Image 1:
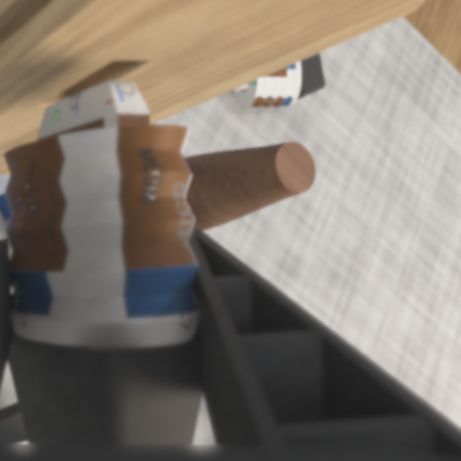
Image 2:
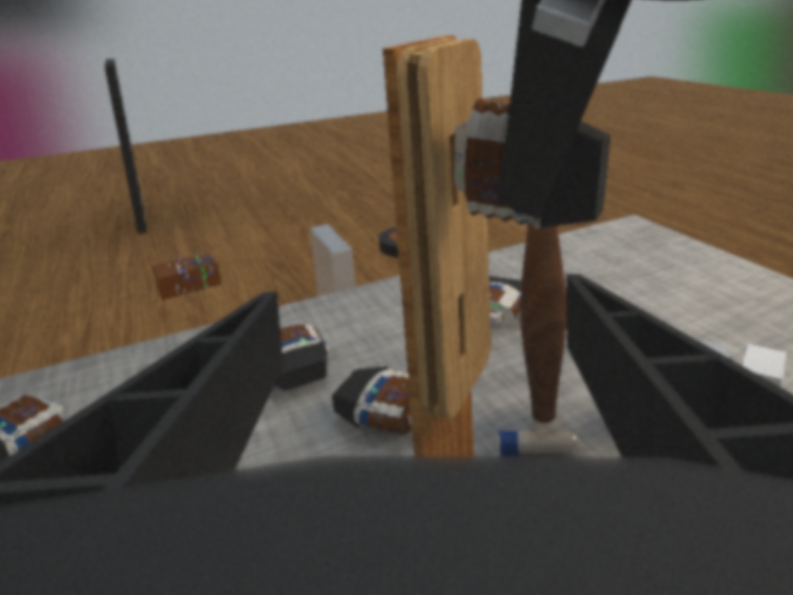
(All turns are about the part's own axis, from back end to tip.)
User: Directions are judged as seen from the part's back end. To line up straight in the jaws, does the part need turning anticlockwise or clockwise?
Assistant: anticlockwise
